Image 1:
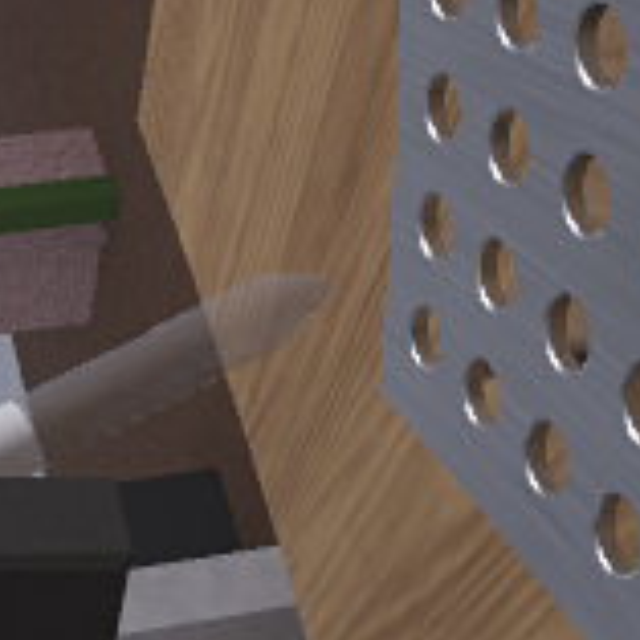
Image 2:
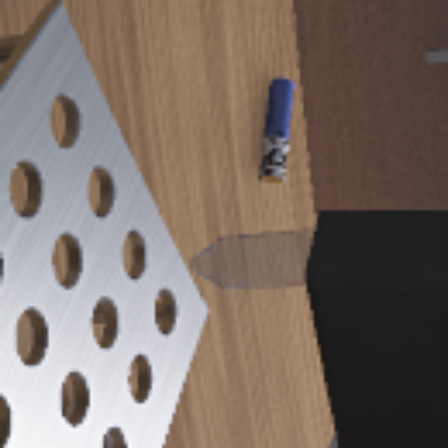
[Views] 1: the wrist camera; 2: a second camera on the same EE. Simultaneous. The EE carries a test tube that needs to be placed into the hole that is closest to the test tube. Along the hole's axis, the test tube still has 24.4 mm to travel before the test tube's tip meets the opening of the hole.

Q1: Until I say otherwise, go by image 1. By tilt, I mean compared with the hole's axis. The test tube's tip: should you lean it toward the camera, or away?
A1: toward

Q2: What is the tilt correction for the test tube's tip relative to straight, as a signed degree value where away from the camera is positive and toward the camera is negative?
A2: -3.3°

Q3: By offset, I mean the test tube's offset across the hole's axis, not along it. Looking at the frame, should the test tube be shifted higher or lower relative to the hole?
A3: Lower

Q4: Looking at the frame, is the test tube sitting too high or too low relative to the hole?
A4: Too high

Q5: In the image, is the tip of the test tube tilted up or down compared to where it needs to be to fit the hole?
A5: up

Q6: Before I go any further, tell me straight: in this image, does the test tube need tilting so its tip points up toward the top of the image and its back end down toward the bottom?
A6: No
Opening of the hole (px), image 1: x=495, y=275
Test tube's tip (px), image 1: x=325, y=282
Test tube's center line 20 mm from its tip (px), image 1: x=186, y=353
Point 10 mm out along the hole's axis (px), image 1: x=428, y=282
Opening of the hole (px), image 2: x=67, y=260
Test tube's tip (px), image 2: x=194, y=264
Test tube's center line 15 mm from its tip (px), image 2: x=261, y=260
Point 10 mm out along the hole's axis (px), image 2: x=116, y=259
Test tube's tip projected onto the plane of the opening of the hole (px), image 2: x=71, y=265
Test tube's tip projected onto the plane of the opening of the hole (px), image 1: x=496, y=264

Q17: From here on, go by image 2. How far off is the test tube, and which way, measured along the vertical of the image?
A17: 1.0 mm toward the bottom

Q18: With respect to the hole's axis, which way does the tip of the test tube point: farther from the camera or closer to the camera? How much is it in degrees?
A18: 18.4 degrees farther
